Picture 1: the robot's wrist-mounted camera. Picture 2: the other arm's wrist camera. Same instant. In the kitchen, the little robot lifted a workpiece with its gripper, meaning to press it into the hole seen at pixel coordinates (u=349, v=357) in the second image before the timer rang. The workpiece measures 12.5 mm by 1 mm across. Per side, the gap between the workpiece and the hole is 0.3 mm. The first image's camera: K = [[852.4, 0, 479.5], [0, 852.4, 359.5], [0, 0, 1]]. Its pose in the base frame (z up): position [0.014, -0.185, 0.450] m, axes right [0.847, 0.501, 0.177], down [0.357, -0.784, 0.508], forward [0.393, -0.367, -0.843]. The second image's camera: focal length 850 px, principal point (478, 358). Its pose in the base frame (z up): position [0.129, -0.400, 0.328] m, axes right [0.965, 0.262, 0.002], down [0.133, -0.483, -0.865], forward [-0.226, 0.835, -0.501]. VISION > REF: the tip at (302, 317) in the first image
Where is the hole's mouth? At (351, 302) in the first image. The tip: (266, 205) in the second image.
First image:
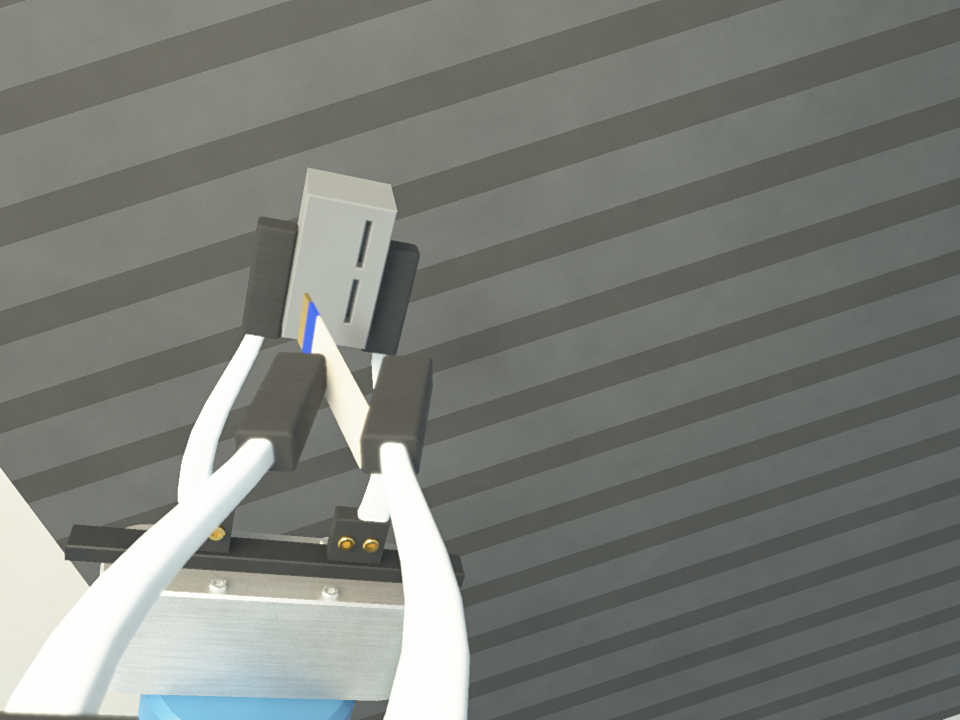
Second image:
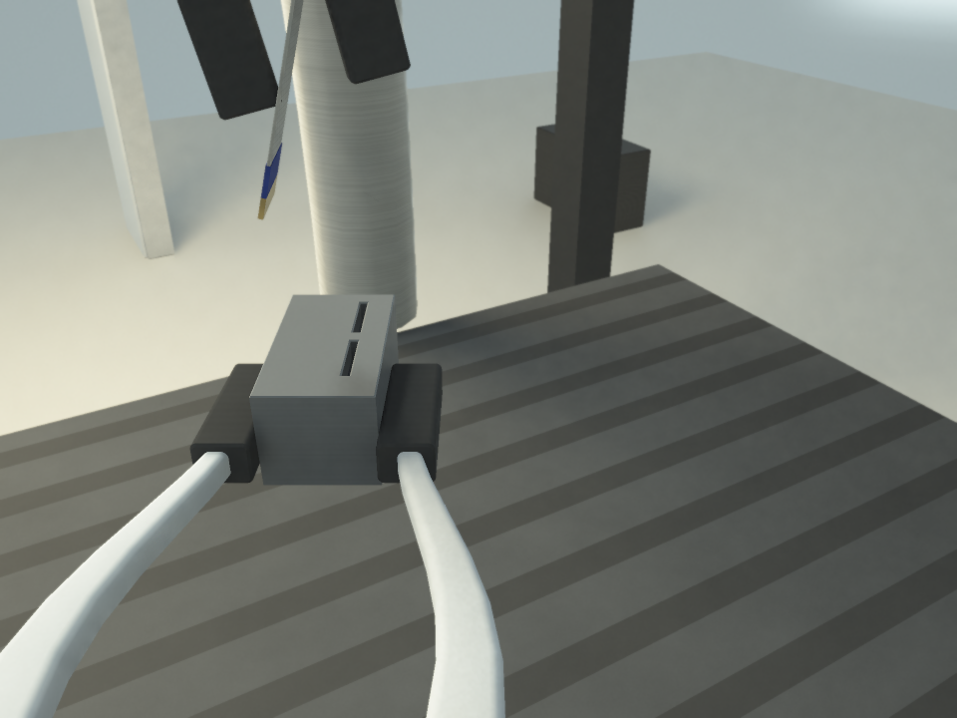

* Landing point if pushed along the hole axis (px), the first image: (302, 266)
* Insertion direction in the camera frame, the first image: [-0.17, -0.52, 0.84]
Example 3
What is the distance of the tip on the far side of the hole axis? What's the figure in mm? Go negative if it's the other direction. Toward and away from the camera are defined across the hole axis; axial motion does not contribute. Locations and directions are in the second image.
10.7
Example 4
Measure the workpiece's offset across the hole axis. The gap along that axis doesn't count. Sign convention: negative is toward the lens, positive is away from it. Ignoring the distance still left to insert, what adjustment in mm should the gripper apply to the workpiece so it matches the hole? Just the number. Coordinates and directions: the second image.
-10.7
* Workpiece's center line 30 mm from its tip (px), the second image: (291, 38)
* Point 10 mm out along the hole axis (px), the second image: (345, 310)
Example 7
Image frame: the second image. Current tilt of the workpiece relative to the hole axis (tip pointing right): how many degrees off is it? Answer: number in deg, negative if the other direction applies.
-15
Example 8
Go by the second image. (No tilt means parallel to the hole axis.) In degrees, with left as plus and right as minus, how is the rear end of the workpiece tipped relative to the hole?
-15°
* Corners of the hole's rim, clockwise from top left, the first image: (353, 279), (359, 280), (350, 324), (344, 323)
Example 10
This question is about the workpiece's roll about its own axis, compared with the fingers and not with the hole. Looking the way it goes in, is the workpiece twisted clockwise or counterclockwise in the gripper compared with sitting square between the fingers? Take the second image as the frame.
It's twisted clockwise in the gripper.
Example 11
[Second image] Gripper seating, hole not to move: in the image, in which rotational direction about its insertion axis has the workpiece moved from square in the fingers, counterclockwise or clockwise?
Clockwise
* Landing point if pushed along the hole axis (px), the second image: (283, 336)
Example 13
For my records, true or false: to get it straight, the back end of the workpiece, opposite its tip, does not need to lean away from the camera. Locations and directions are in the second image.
False
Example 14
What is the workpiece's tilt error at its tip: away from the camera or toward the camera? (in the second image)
The tip is off by 4° away from the camera.
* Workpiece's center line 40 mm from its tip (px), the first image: (357, 424)
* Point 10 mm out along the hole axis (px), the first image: (353, 320)
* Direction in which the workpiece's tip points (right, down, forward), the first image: [-0.41, -0.55, 0.72]
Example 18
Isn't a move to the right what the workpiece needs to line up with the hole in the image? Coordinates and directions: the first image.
Yes
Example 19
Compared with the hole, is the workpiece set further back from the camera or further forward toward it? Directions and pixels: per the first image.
Further forward
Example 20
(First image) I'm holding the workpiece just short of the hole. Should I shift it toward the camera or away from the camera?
I should shift it away from the camera.
